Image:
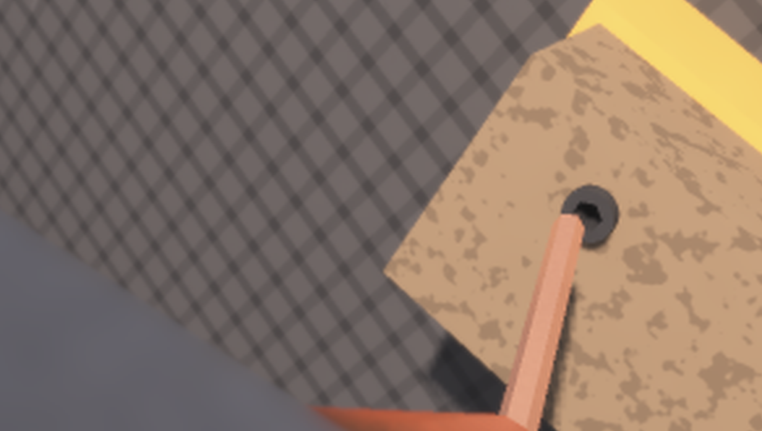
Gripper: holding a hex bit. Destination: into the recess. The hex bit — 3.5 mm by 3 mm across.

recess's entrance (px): [586, 216]
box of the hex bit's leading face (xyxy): [553, 212, 583, 237]
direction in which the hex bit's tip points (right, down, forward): [0.24, -0.49, 0.84]
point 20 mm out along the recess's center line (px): [521, 275]
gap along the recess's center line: 14.2 mm
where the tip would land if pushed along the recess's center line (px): [612, 187]
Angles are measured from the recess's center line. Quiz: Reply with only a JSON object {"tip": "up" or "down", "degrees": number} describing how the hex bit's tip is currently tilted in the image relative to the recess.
{"tip": "up", "degrees": 11.0}
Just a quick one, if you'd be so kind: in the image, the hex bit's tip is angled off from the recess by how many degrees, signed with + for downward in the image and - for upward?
-11.0°
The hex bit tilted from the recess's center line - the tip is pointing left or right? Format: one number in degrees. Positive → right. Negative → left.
-13.8
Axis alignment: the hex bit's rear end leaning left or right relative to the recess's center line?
right
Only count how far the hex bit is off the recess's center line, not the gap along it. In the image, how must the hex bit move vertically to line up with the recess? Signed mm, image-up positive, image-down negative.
-4.3 mm
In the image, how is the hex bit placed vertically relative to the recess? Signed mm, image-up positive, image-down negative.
+4.3 mm
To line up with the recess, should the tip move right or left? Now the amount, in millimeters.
3.0 mm left
